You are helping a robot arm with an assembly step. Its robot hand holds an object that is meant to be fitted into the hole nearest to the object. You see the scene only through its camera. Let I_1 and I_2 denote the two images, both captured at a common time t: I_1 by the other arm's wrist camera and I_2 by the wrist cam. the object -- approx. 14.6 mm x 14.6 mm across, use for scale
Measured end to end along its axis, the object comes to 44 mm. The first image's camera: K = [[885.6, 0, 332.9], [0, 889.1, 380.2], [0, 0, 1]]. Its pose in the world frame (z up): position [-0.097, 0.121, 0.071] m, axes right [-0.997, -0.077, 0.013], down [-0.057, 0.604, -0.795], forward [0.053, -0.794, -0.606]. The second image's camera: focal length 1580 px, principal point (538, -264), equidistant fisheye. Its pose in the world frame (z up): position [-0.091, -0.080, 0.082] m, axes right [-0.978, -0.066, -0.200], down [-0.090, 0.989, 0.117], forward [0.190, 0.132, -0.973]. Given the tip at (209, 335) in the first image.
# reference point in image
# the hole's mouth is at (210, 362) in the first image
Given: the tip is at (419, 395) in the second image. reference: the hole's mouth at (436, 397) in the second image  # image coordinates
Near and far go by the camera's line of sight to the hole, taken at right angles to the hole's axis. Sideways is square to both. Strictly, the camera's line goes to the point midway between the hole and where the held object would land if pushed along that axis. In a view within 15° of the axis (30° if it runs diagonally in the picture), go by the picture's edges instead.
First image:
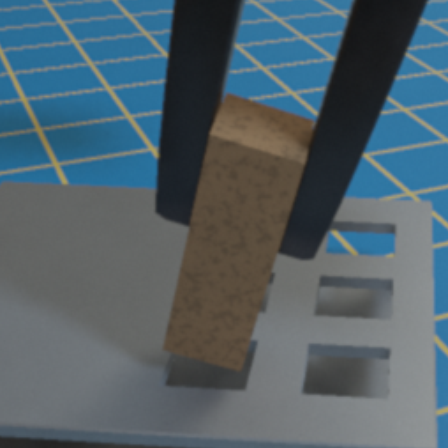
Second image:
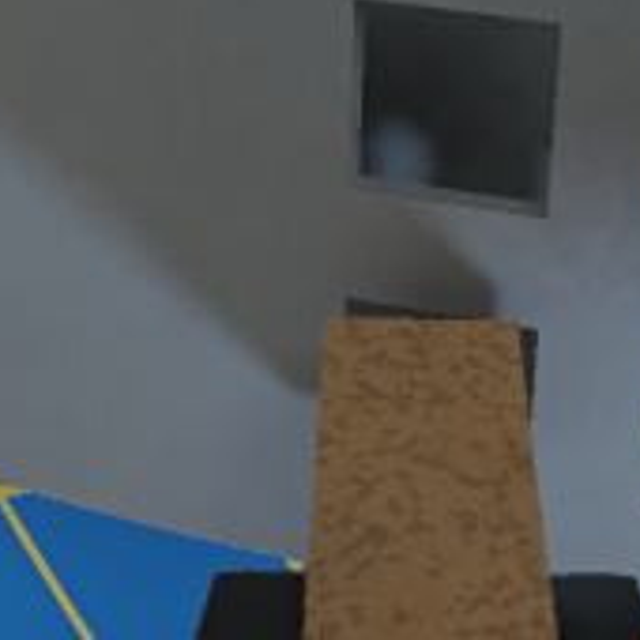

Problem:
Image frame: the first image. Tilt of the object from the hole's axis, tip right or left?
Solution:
left
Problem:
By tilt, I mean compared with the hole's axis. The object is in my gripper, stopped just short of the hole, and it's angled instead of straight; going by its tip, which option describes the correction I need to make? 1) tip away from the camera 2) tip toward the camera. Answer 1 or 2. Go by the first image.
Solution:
2
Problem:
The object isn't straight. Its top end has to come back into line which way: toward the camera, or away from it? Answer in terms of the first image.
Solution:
away
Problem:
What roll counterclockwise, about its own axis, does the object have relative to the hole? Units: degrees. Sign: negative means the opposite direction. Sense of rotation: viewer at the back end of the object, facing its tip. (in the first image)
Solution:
0.5
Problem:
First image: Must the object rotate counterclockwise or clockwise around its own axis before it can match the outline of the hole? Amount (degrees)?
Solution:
0.5° clockwise
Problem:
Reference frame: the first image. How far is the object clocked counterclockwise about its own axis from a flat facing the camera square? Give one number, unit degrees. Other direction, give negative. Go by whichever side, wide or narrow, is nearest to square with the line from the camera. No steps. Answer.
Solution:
-1.0
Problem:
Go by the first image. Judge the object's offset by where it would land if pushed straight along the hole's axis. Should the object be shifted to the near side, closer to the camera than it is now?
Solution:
Yes
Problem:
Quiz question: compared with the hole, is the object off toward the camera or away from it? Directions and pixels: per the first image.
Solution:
Away from it
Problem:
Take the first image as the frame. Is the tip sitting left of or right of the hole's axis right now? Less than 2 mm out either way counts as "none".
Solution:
none
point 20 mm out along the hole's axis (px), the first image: (201, 268)
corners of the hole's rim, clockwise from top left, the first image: (177, 336), (258, 340), (245, 390), (158, 385)
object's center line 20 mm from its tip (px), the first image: (231, 249)
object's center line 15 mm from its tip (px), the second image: (422, 516)
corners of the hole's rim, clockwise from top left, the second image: (344, 296), (538, 329), (526, 492), (341, 457)
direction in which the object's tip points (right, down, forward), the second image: [-0.08, -0.21, 0.97]
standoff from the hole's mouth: 4.3 mm
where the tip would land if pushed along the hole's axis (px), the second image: (433, 369)
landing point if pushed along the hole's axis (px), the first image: (210, 354)
